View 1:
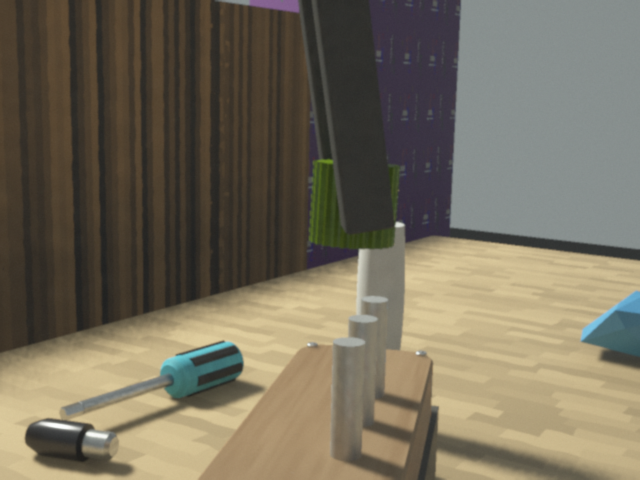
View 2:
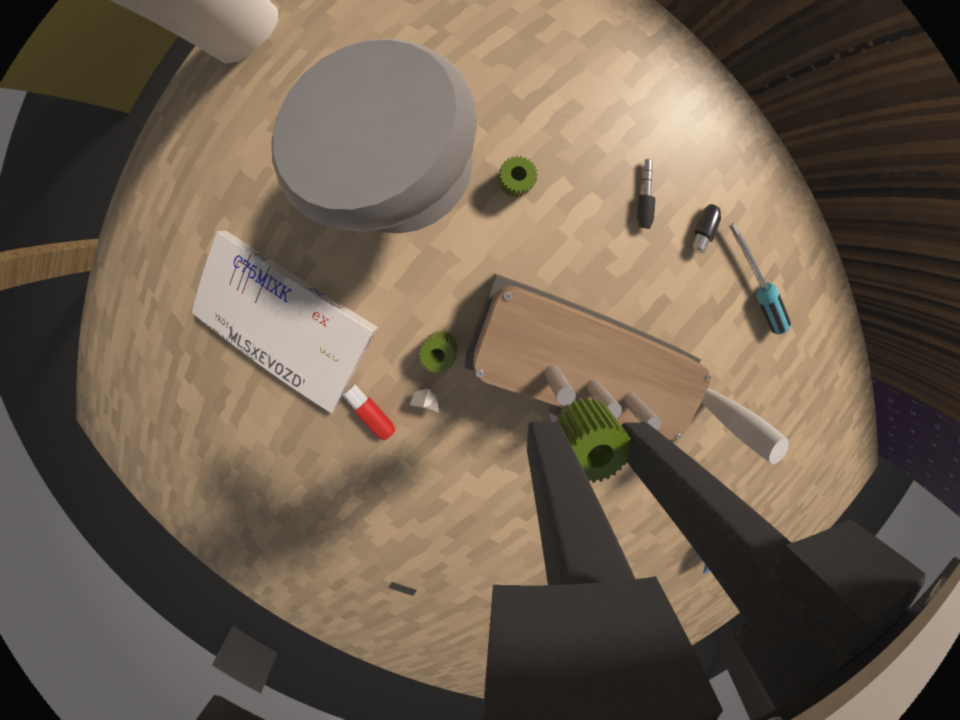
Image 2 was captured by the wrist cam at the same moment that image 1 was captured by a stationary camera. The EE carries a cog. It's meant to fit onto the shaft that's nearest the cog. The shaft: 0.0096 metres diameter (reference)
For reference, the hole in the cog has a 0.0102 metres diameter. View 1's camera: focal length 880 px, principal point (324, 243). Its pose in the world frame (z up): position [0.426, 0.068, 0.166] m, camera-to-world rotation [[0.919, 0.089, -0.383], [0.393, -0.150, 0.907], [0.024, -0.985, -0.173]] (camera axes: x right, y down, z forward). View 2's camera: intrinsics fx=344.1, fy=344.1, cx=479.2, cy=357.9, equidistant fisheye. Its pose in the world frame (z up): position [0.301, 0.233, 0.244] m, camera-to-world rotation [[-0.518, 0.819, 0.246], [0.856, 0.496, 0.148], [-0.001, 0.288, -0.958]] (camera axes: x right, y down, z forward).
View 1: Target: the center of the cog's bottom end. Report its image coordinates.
(351, 242)

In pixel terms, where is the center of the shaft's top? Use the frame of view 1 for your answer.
(349, 341)

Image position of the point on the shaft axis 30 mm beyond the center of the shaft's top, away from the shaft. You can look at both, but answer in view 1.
(352, 242)

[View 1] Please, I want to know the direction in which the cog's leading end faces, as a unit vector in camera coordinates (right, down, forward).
[-0.06, 0.99, 0.15]

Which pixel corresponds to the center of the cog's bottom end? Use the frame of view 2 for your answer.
(582, 424)

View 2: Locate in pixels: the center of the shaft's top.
(566, 396)

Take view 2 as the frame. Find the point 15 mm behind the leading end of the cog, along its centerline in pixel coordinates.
(593, 444)

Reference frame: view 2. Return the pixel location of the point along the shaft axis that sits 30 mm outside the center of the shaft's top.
(582, 424)

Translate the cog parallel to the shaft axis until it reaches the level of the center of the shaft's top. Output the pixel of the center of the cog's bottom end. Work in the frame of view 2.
(566, 396)

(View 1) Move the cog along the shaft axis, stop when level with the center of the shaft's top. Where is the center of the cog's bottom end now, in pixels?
(348, 341)

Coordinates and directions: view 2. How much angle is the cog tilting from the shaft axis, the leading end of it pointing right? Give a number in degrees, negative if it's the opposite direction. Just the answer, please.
-1

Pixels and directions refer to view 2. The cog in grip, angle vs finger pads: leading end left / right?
left

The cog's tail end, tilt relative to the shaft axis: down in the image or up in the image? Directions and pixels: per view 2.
down

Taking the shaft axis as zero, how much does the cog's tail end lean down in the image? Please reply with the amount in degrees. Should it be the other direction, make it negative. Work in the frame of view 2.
+2

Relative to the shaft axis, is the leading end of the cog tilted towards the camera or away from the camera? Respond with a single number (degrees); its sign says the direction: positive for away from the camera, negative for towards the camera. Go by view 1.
-1
